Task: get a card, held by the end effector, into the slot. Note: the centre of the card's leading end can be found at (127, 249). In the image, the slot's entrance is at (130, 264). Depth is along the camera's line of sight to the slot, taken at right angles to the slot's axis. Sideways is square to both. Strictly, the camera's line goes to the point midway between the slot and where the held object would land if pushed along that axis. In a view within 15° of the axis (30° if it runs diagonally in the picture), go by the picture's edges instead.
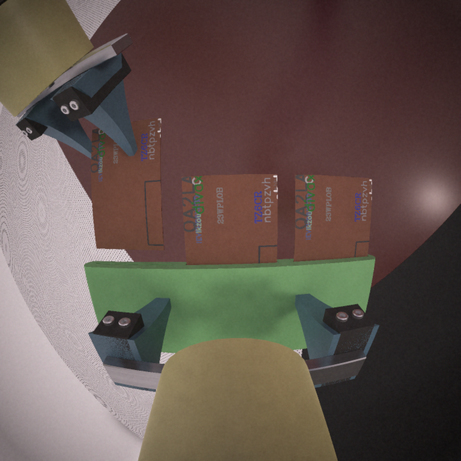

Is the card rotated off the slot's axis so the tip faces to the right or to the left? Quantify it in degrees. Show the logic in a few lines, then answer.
Tip at (127, 249)
50 mm back along its center line: (123, 175)
If it were straight, that would be at (122, 175)
The difference has a component of 1.0 px to the right
At about 1.47 px/mm, that's 1.0 / 1.47 = 0.7 mm
Its rear end leans asin(0.7 / 50) = 1° that way, so its tip points to the left
Answer: 1° left

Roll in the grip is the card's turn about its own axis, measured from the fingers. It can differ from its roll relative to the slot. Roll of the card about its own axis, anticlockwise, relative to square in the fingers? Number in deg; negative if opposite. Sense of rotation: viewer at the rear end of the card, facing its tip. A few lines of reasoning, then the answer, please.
Across its tip, its midline runs from (98, 248) to (162, 250)
Square in the fingers, that would run from (104, 246) to (157, 253)
So it's rolled about 16° anticlockwise
Answer: 16

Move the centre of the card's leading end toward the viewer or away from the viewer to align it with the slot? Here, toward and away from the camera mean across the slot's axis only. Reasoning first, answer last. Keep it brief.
Tip at (127, 249), slot at (130, 264)
Gap along the axis ≈ 6.8 mm
Pushed straight in, it lands at (129, 258)
Its miss has a component of 5.1 px away from the viewer
Scale that way ≈ 0.42 px/mm
Offset = 5.1 / 0.42 = 12.1 mm
Answer: toward
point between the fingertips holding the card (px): (114, 155)
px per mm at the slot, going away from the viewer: 0.5
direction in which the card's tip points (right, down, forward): [0.01, 0.98, 0.18]
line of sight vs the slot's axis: 73°
